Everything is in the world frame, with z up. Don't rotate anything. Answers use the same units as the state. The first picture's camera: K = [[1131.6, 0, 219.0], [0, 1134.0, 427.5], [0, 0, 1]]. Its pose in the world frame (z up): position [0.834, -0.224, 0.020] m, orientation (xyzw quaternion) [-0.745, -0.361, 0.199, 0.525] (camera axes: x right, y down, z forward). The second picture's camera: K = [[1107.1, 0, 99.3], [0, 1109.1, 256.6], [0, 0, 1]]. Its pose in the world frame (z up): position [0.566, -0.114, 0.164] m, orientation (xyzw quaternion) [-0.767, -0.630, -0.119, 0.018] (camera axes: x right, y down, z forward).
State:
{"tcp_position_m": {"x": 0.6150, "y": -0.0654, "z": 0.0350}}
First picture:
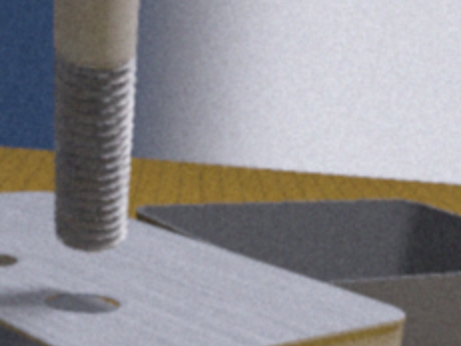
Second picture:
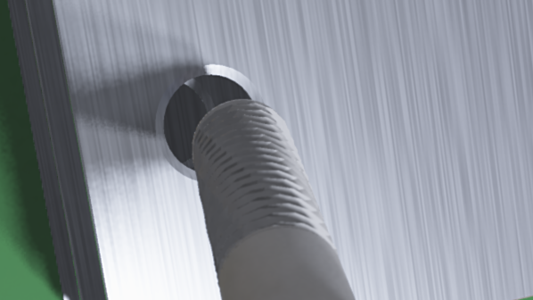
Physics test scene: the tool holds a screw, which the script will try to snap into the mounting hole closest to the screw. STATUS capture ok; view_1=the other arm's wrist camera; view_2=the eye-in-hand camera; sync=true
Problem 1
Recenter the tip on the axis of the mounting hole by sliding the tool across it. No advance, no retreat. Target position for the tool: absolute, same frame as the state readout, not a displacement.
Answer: {"x": 0.6114, "y": -0.0642, "z": 0.0350}
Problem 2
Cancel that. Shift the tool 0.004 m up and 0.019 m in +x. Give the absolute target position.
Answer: {"x": 0.6340, "y": -0.0654, "z": 0.0390}
